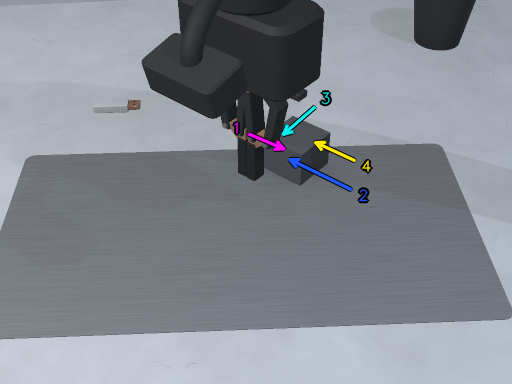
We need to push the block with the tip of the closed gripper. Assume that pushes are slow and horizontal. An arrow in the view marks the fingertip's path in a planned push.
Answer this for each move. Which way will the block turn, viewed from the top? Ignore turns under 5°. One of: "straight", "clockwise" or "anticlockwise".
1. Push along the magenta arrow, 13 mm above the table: straight
